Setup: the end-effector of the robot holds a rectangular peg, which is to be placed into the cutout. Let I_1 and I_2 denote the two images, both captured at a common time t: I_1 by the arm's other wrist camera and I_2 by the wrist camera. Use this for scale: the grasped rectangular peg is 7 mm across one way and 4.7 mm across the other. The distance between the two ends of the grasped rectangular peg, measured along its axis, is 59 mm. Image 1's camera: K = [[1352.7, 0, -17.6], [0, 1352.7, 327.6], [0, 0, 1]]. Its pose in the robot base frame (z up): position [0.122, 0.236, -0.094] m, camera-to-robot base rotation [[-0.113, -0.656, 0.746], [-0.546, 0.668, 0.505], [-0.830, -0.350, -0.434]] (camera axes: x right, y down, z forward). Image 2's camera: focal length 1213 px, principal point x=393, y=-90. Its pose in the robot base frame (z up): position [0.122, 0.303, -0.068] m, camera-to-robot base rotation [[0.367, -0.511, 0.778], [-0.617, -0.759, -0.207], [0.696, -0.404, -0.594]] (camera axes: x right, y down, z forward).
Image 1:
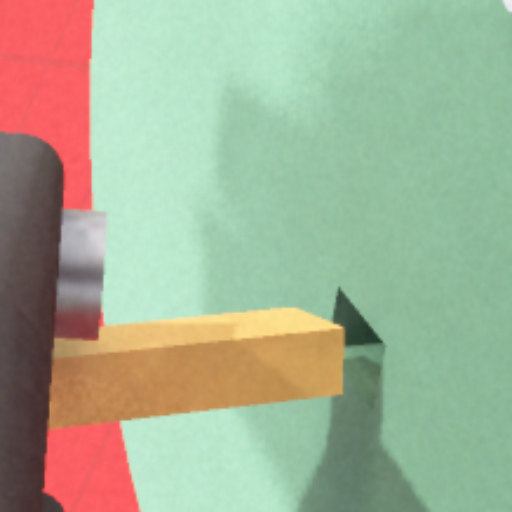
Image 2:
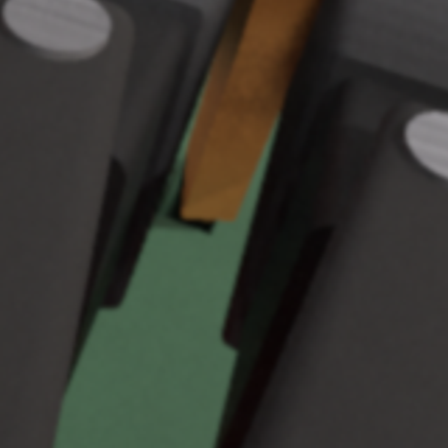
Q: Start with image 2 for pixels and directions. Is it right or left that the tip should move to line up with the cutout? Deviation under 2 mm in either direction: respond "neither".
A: neither
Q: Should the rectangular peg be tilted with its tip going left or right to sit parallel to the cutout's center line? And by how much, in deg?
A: 2 degrees right
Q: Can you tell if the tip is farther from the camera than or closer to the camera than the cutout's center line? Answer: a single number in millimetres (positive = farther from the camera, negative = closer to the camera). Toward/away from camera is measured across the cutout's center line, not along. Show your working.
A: Image 2: tip at x=210, y=183, cutout at x=198, y=189
Image 1: tip at x=317, y=349, cutout at x=355, y=347
Let g be the gap along the axis, d the offset away from image 2's camera, and s the offset to the right in image 2
s ≈ 0.9 mm
In image 2 it looks 0.7 mm out along the axis: 0.54 g + 0.84 d - 0.01 s = 0.7
In image 1 it looks 2.6 mm out along the axis: 0.91 g + 0.38 d - 0.19 s = 2.6
Solving: g = 3.7 mm, d = -1.5 mm
Answer: -1.5
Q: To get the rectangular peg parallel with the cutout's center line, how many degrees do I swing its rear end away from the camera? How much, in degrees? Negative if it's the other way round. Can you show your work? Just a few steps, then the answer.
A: If it were straight, the rectangular peg would be seen about 33° from end-on
It's seen about 28° from end-on
Its rear end leans 33 - 28 = 5° closer to the camera, so its tip points farther from the camera
Answer: 5
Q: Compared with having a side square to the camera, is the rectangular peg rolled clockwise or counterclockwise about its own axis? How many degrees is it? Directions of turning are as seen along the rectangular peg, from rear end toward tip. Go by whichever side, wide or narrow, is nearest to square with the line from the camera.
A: 15 degrees counterclockwise
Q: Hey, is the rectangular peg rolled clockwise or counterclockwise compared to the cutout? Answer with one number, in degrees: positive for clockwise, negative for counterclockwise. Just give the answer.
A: -20
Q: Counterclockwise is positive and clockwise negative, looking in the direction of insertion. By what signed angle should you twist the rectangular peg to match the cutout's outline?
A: -20°
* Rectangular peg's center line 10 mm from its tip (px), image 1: x=185, y=363
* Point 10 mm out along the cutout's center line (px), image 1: x=223, y=361
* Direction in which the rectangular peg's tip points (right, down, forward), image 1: [0.96, -0.09, 0.26]
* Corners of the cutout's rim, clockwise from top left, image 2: x=187, y=146, x=241, y=167, x=210, y=235, x=153, y=212
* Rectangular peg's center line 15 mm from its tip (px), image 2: x=240, y=98
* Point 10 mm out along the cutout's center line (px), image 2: x=214, y=128
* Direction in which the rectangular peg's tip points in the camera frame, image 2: [-0.28, 0.63, 0.73]
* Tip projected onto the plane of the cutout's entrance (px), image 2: x=204, y=204
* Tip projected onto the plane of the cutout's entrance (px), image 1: x=365, y=344
